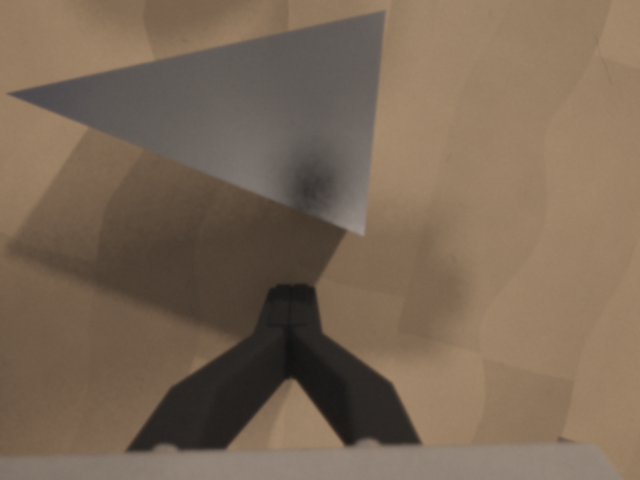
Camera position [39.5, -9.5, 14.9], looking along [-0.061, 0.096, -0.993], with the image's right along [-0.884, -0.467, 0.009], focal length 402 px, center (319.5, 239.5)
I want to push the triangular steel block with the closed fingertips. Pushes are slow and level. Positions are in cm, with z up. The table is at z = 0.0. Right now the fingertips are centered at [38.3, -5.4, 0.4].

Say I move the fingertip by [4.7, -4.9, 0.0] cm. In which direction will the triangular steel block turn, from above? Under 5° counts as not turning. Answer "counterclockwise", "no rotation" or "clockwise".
clockwise

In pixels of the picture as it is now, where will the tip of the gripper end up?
[237, 126]
